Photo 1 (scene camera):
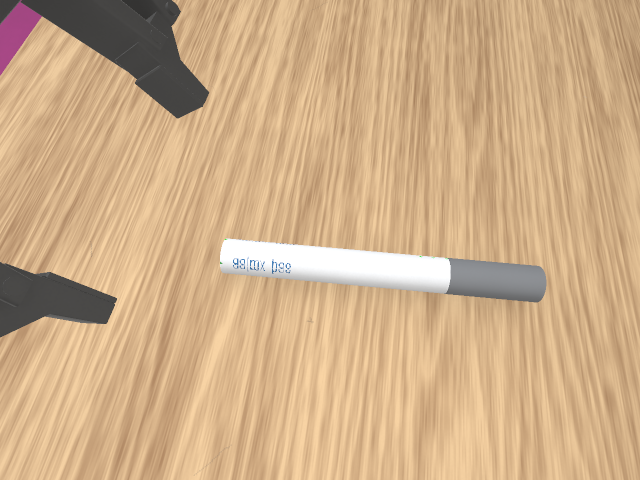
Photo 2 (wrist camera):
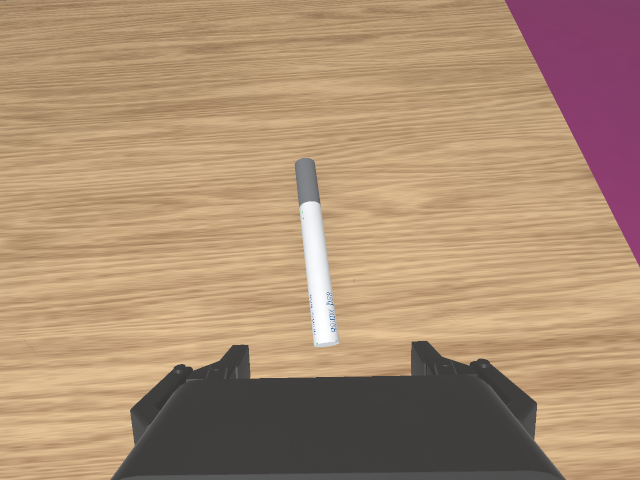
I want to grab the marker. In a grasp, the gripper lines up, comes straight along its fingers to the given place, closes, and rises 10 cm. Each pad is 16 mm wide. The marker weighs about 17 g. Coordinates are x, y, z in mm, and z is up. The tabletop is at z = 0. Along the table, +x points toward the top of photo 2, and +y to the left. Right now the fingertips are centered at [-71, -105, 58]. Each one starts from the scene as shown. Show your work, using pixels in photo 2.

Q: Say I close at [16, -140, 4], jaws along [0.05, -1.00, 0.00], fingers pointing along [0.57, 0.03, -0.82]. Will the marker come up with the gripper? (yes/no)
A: Open fingertips: [324, 244] and [430, 237]
Their height above the table: 4 mm
Way in: a finger hits the marker at [316, 261].
Answer: no

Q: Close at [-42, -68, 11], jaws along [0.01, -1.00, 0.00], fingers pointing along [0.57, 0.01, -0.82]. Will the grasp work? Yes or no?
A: Open fingertips: [211, 321] and [331, 319]
Their height above the table: 11 mm
Way in: a finger hits the marker at [332, 338].
Answer: No
